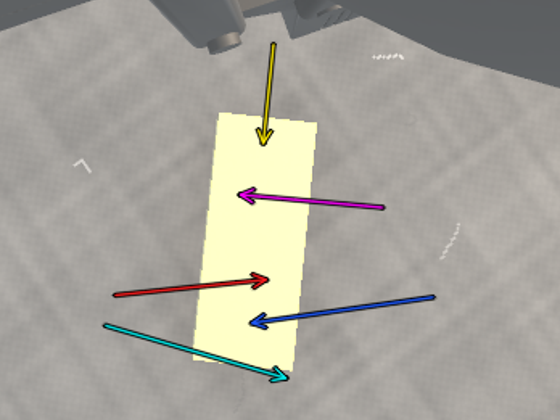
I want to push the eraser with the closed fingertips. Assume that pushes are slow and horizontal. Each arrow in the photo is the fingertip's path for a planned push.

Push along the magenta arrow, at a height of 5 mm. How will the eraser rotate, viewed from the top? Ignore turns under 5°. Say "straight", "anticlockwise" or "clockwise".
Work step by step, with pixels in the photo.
The push goes from (382, 207) to (240, 194).
In the photo, it goes mostly left.
The center of mass is at (253, 240).
The push's line passes above the center of mass.
Pushing left, above the center of mass, turns it counterclockwise.
Answer: anticlockwise
